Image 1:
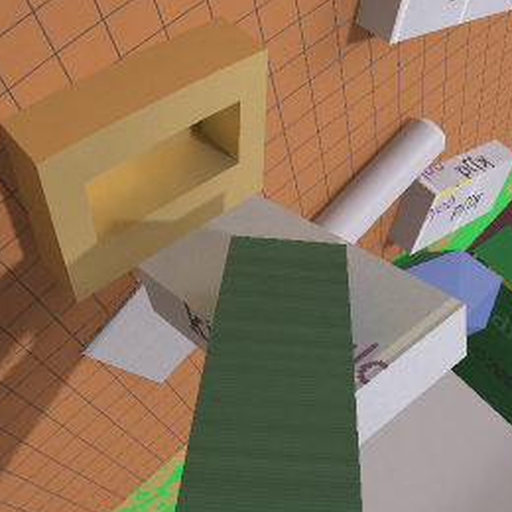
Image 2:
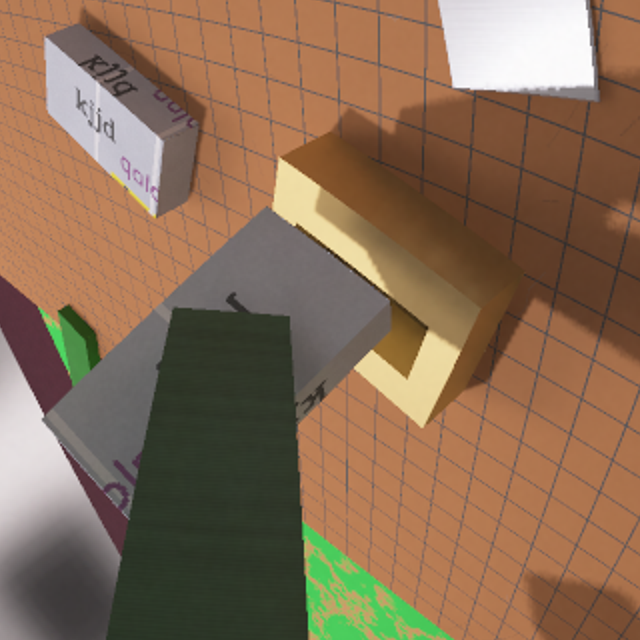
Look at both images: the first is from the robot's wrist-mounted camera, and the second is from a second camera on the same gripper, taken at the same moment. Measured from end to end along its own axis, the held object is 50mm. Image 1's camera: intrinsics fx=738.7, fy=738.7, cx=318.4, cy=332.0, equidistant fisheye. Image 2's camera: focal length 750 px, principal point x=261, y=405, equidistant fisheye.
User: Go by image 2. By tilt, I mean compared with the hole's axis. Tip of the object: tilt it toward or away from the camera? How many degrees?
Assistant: Away, 17°
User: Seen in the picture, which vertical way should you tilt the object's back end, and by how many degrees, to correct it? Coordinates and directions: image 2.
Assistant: Up, 9°
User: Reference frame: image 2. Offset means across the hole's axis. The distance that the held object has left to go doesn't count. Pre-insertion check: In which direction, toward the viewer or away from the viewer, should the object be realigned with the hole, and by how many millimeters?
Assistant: Away from the viewer, 12.2 mm
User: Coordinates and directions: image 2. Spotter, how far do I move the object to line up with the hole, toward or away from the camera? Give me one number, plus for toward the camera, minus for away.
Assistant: -12.2 mm
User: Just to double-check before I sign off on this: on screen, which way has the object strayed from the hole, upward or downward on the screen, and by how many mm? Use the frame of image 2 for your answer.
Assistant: Upward, 7.0 mm
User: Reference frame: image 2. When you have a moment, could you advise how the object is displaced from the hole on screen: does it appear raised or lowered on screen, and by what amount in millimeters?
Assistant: Raised, 7.0 mm
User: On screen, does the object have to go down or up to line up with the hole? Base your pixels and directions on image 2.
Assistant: Down
